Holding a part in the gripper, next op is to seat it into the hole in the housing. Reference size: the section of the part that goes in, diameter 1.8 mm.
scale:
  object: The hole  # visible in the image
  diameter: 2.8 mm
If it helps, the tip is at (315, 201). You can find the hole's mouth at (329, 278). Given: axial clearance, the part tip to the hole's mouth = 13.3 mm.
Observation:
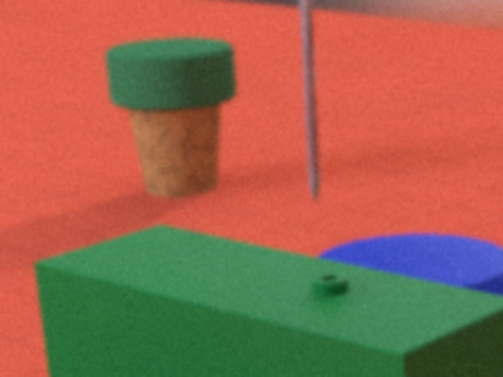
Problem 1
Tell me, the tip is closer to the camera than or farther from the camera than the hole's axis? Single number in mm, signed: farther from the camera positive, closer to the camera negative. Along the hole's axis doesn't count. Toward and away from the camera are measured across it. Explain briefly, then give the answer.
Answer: Tip at (315, 201), hole at (329, 278)
Gap along the axis ≈ 13.3 mm
Pushed straight in, it lands at (320, 281)
Its miss has a component of 3.4 px closer to the camera
Scale that way ≈ 1.82 px/mm
Offset = 3.4 / 1.82 = 1.9 mm
So: -1.9

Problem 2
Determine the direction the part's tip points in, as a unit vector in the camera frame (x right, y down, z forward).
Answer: [0.02, 0.92, 0.38]

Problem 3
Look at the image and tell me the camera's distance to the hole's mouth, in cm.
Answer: 24.9 cm

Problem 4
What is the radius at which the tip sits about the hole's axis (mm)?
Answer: 2.5
